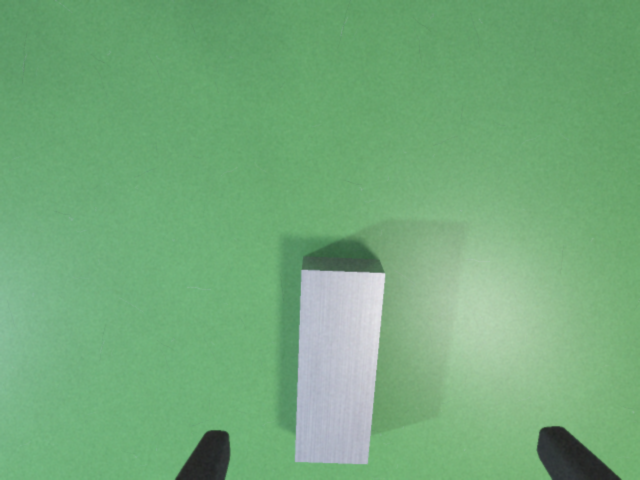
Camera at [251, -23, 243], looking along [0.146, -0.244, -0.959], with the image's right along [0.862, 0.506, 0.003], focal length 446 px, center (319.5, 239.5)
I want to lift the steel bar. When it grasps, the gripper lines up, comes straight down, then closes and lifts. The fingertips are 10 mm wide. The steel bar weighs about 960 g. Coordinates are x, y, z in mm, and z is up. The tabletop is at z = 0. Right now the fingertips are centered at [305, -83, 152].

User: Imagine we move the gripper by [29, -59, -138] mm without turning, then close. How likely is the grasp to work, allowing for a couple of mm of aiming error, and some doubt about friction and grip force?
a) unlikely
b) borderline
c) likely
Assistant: c

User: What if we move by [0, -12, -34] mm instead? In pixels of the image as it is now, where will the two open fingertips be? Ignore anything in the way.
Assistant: [232, 395] and [465, 392]

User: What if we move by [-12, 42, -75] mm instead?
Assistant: [290, 210] and [490, 207]

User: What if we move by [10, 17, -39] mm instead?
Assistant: [303, 333] and [536, 330]
